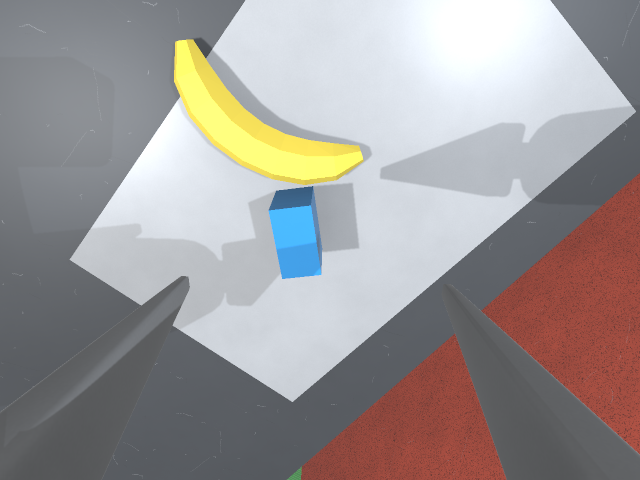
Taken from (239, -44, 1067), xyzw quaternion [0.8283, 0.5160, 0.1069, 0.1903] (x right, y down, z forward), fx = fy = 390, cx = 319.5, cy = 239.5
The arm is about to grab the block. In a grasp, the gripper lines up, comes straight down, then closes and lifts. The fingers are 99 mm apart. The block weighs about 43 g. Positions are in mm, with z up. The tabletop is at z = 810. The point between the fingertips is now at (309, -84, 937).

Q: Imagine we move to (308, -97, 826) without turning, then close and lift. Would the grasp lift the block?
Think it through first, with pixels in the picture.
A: Open fingertips: (226, 198) and (377, 203)
Their height above the table: 16 mm
Way in: clear.
The fingers overlap it by 22 mm from their tips.
Width at the pads: 25 mm
Once gripped, the pads press on it head-on.
Weight: about 43 g
Center of mass: (298, 231), 22 mm horizontally from the middle of where it's gripped
The pads can hold that.
Answer: Yes.
